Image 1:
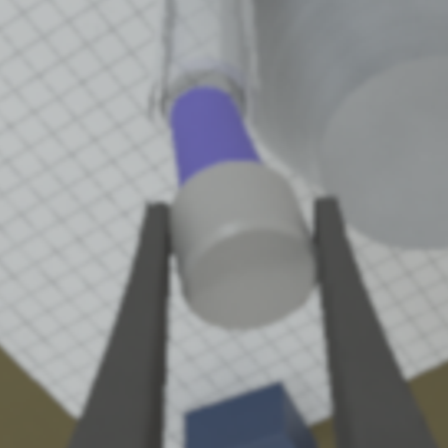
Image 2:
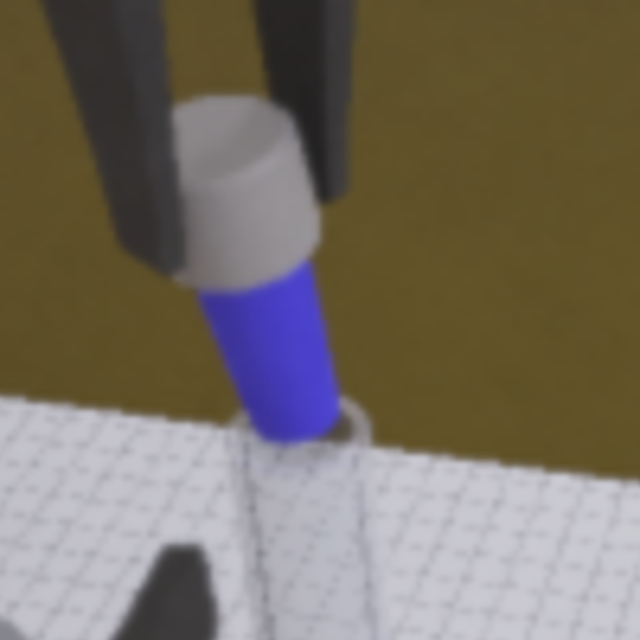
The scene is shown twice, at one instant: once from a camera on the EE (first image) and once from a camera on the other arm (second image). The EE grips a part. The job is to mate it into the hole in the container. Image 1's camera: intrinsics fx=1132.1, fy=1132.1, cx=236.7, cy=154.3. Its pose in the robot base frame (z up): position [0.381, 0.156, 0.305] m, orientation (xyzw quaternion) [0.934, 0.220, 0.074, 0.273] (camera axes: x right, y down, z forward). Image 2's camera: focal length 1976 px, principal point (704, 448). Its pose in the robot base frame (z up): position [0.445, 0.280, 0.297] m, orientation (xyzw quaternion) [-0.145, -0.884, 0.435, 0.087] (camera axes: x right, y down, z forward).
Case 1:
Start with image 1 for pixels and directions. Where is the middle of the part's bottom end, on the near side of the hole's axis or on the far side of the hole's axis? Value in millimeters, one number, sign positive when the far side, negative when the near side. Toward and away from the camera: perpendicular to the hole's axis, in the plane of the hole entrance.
0.0
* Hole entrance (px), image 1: (203, 107)
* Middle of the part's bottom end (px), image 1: (203, 116)
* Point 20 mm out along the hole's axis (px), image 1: (202, 173)
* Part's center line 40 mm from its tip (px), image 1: (247, 264)
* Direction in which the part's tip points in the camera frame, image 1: [-0.18, -0.54, 0.83]
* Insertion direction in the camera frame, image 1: [-0.02, -0.54, 0.84]
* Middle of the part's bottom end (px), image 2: (295, 414)
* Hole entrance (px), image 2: (297, 433)
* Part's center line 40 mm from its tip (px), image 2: (217, 162)
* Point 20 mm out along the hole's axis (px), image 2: (282, 304)
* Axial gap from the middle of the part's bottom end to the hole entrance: 2.9 mm
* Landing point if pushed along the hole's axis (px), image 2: (297, 432)
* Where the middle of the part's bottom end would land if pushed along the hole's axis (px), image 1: (203, 107)
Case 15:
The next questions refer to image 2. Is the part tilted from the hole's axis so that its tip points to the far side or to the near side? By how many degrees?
Far side, 5 degrees
